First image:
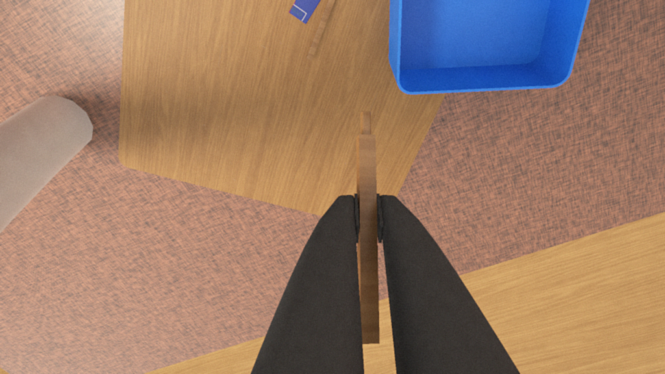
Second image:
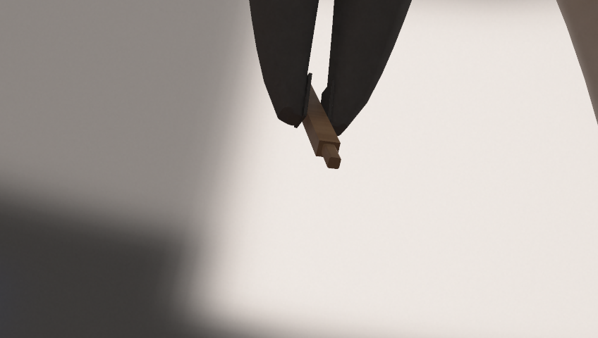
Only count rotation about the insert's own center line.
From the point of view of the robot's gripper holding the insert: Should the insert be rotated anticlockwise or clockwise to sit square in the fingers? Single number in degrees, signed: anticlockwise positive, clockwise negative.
9
